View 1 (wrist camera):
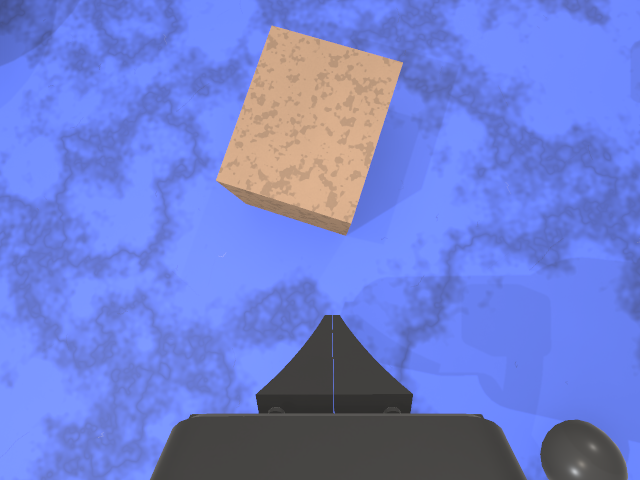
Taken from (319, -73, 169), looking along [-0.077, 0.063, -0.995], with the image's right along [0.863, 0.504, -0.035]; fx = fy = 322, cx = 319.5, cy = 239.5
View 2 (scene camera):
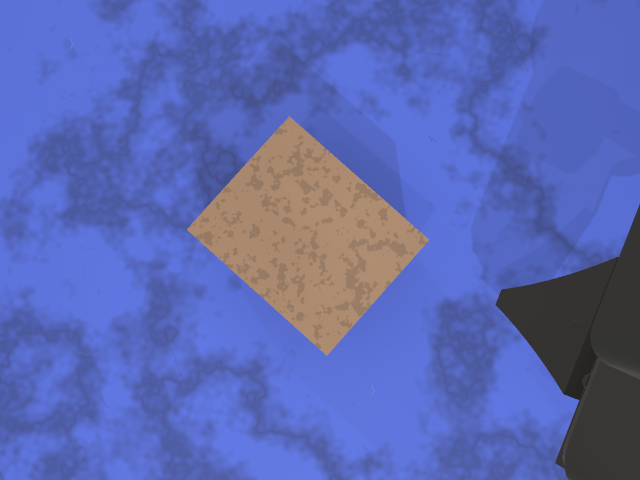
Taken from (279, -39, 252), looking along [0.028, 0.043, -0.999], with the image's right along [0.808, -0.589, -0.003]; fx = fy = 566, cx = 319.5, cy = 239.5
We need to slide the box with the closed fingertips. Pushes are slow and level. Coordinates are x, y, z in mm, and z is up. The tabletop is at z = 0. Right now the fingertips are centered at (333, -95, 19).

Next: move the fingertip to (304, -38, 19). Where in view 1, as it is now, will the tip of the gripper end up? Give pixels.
(341, 189)

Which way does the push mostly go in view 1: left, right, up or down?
up

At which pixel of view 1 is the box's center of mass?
(313, 143)

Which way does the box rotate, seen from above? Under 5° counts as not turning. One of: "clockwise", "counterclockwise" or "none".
counterclockwise
